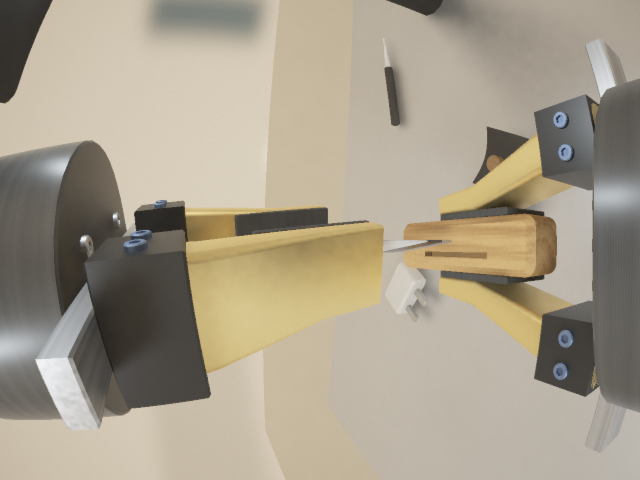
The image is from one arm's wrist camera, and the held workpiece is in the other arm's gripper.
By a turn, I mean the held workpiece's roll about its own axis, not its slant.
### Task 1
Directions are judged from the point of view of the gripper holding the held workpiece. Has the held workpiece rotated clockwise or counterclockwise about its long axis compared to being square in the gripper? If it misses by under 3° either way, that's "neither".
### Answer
counterclockwise

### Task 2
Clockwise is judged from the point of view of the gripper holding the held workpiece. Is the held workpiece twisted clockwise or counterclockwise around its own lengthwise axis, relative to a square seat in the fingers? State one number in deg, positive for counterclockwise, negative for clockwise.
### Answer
21
